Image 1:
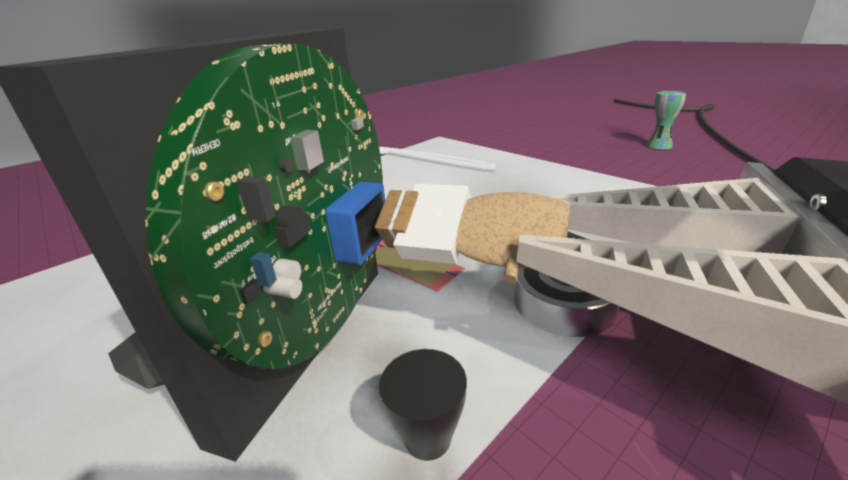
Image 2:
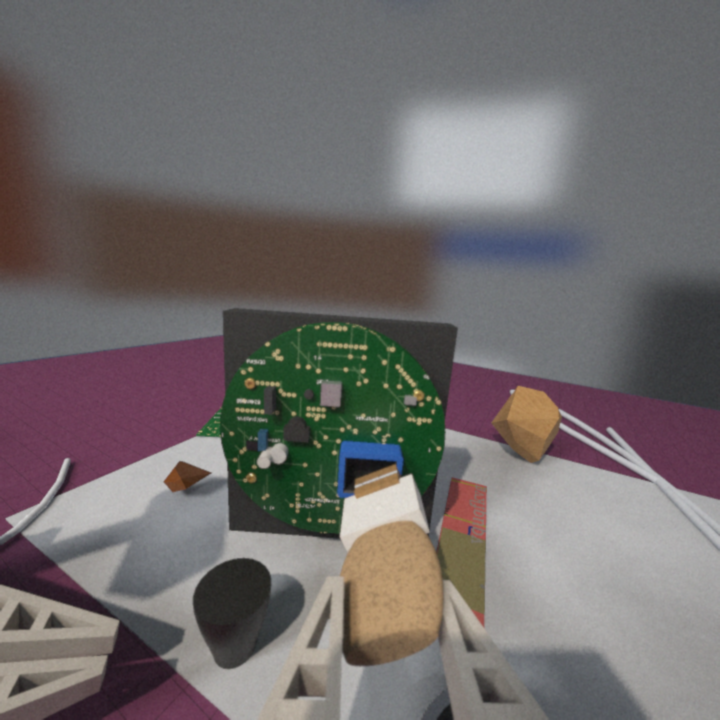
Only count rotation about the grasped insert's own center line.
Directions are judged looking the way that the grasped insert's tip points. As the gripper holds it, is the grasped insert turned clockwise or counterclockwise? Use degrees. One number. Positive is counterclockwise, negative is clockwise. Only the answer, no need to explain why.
+27

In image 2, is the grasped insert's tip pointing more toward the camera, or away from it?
Away
